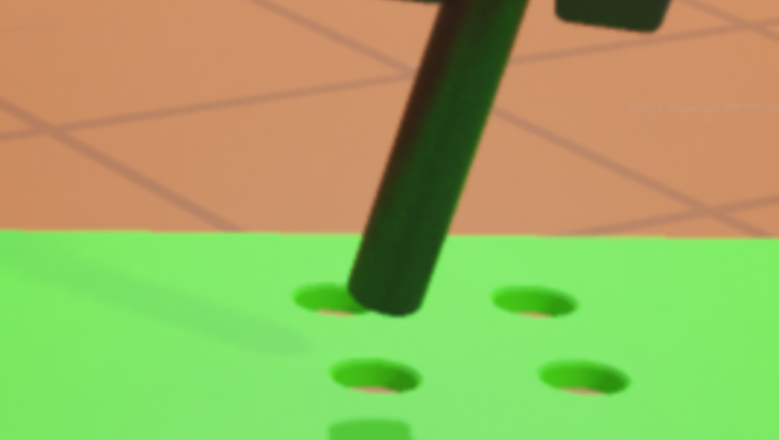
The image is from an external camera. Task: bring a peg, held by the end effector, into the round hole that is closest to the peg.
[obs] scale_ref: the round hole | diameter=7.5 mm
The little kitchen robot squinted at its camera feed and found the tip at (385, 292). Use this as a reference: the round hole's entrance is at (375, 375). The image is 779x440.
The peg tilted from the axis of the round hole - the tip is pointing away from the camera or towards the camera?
away
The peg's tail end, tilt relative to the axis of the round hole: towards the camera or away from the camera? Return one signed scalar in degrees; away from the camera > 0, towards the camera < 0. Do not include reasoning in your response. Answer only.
-15.2
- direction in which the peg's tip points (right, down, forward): [-0.20, 0.76, 0.62]
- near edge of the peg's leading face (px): (380, 314)
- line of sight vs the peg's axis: 55.2 degrees
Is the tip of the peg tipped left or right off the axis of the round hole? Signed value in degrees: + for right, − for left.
-11.0
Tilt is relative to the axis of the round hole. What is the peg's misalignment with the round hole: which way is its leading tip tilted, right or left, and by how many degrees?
Left, 11.0 degrees
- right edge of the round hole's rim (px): (418, 379)
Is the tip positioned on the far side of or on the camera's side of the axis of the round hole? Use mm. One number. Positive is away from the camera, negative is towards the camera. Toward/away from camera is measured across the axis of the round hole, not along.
-0.9
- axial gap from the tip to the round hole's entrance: 8.2 mm
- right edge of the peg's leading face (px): (423, 302)
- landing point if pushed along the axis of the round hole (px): (376, 379)
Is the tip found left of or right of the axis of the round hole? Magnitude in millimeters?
0.1 mm right
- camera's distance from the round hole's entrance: 35.4 cm
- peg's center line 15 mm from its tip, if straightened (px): (400, 127)
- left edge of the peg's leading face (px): (346, 282)
